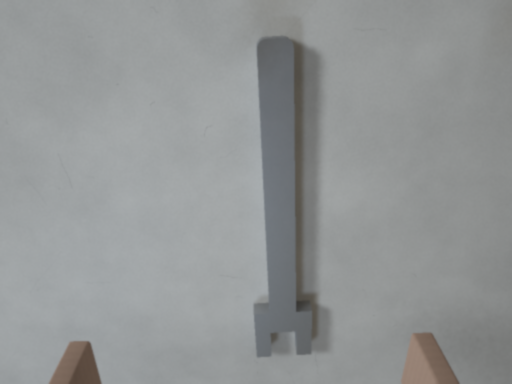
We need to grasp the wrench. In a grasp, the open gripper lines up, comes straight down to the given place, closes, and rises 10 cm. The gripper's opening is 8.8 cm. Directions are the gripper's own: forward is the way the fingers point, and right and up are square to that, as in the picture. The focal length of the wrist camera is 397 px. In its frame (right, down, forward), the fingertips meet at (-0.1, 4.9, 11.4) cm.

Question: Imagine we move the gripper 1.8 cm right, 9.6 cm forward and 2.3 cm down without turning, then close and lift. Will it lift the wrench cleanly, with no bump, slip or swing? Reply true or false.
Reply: true
